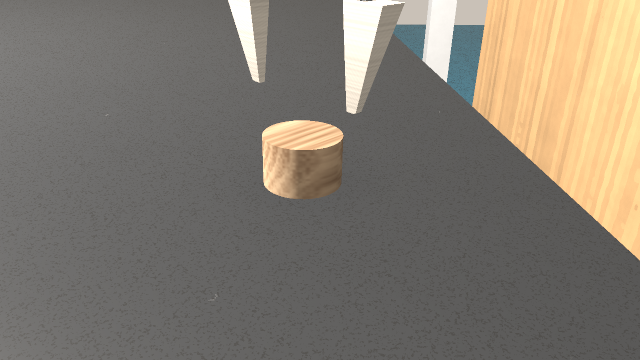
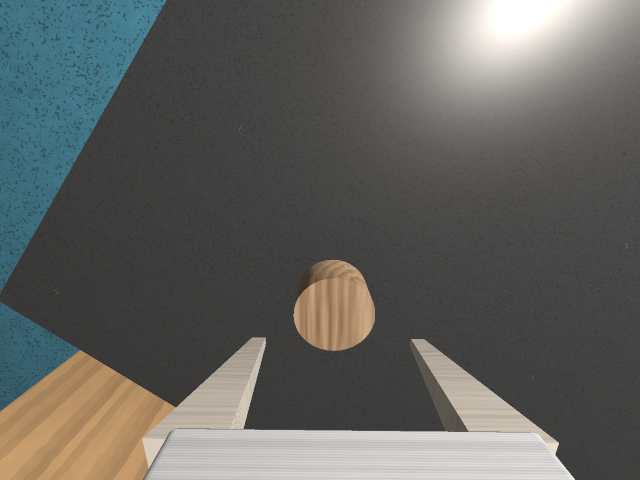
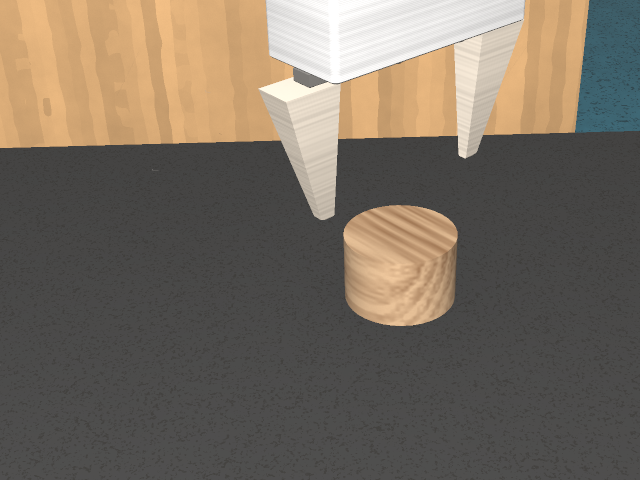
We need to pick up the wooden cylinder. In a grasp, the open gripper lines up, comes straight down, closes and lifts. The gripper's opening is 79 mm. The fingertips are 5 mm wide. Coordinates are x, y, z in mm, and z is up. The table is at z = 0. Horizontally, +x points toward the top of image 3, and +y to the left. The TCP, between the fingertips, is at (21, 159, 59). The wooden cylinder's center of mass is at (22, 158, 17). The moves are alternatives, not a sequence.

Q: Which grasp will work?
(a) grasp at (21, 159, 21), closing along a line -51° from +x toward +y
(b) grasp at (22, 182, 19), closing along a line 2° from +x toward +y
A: (a)

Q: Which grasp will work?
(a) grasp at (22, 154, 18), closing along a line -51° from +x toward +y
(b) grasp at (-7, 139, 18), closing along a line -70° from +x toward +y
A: (a)

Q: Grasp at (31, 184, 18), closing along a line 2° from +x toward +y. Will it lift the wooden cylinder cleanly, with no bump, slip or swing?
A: No

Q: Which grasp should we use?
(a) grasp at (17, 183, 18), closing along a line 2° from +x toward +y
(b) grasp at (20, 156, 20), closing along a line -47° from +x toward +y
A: (b)

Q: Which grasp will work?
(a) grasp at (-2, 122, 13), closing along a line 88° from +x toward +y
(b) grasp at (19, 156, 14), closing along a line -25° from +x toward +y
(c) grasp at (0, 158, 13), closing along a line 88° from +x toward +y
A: (b)
